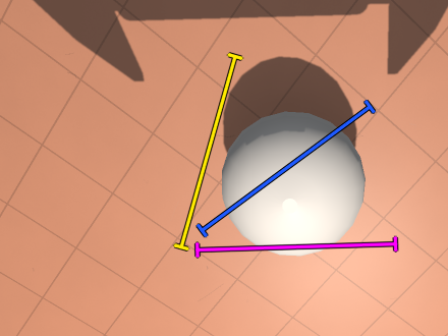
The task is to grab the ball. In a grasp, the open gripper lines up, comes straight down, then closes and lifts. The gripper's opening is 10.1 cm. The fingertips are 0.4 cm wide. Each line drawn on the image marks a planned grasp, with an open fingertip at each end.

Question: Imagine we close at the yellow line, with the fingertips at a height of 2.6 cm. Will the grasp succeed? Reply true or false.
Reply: false
